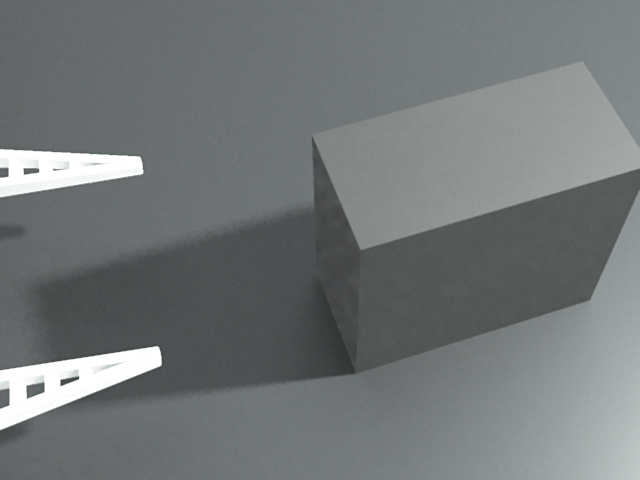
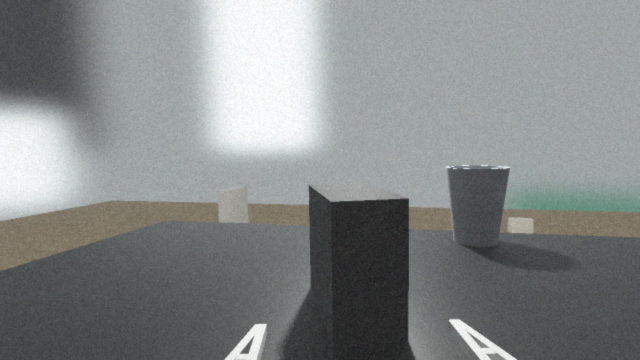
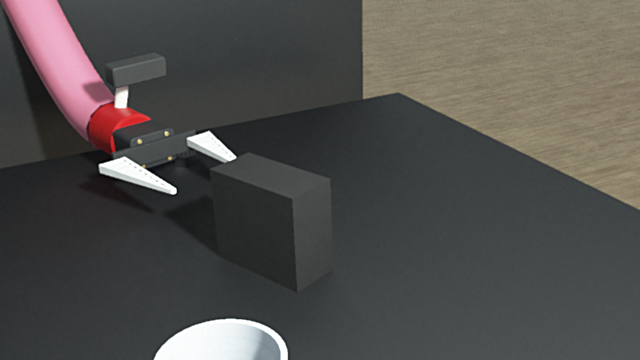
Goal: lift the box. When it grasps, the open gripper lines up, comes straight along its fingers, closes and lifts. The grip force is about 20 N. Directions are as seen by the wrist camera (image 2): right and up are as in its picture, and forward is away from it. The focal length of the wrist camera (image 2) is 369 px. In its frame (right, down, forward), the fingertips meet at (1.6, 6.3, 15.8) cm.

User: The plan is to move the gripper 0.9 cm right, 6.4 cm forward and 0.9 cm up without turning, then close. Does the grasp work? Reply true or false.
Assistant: false

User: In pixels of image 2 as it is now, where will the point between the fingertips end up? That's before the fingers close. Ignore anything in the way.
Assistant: (361, 268)
